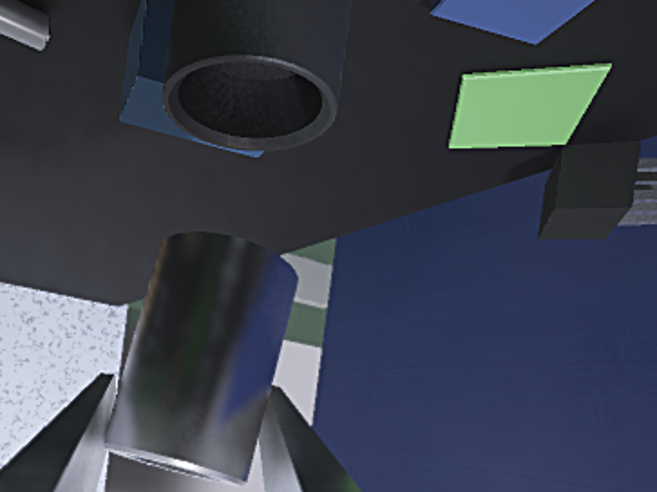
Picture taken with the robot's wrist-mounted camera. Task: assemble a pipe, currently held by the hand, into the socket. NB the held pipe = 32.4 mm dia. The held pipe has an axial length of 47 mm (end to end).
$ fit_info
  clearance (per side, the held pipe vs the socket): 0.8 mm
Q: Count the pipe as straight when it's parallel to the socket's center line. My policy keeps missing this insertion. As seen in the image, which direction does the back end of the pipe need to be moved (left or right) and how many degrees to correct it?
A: Right, 8 degrees

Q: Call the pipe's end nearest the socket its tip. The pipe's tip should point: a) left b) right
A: a

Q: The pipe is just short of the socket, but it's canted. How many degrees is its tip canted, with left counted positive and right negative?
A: -8°

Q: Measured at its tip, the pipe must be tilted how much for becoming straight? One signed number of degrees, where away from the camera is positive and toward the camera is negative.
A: -8°

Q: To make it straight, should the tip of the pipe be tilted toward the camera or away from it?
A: The tip should be tilted 8° toward the camera.

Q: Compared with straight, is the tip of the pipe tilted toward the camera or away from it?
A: The tip is tilted 8° away from the camera.

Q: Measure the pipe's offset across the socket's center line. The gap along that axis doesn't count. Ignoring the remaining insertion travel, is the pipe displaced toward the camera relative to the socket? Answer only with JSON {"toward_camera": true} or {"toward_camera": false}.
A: {"toward_camera": true}

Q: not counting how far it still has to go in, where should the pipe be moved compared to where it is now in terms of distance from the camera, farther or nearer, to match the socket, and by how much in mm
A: farther, 5.1 mm

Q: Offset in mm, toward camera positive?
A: 5.1 mm
